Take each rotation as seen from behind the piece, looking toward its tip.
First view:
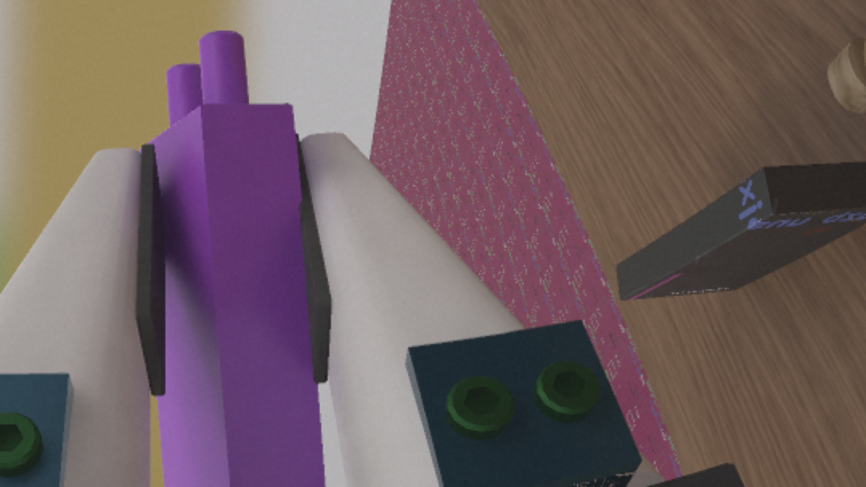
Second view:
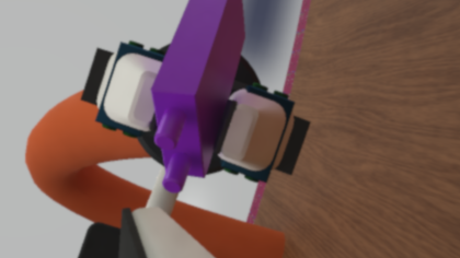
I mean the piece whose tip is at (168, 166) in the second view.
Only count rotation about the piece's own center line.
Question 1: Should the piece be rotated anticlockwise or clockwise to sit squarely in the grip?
Anticlockwise
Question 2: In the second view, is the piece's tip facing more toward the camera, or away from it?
Toward
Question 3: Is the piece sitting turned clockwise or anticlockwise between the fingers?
Clockwise
